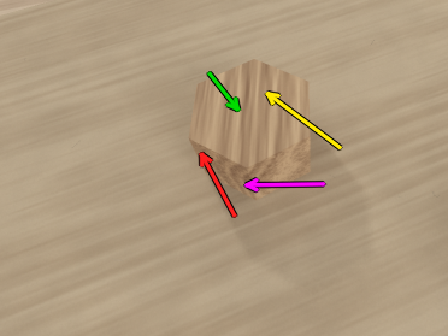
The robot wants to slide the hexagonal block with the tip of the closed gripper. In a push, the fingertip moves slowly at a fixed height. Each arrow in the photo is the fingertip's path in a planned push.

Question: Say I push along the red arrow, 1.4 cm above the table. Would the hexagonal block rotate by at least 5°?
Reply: Yes.
